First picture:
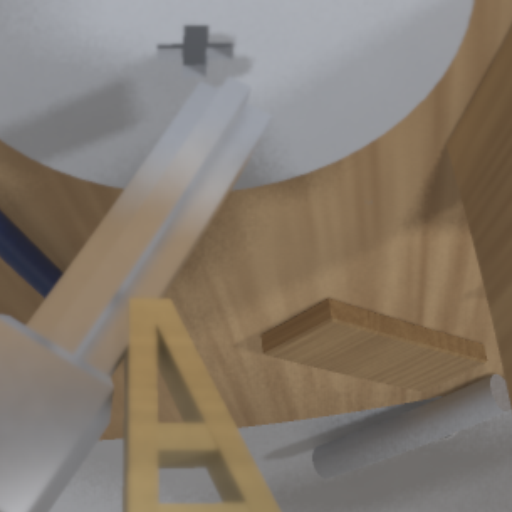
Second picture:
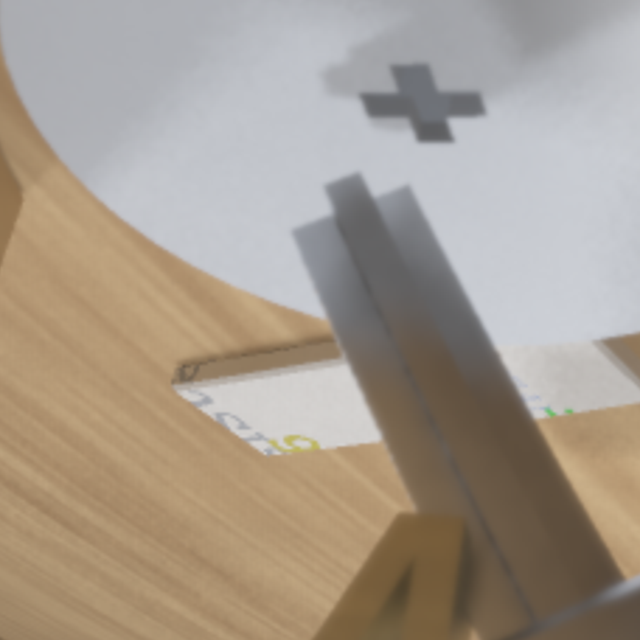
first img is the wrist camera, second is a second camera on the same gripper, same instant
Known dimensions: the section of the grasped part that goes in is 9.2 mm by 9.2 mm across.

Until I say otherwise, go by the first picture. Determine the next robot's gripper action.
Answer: Tilt the grasped part's rear end 31° right, pivoting on its tip. Turn it 5° counterclockwise, as seen from its rear end. Shift the grasped part 4.1 mm left and 0.7 mm away from the camera. Then slide it straight in.
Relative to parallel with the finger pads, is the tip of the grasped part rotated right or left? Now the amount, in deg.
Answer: 31° right
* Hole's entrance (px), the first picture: (195, 52)
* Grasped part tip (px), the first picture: (234, 105)
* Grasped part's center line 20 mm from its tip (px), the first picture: (147, 237)
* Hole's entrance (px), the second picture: (422, 104)
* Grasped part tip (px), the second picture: (353, 219)
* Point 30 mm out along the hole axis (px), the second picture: (355, 472)
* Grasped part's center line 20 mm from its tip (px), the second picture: (458, 434)
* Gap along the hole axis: 9.6 mm
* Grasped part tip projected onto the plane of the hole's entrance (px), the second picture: (376, 114)
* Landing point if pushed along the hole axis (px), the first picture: (227, 45)
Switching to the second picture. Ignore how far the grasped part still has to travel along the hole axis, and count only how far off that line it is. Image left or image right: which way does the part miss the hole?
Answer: Image left
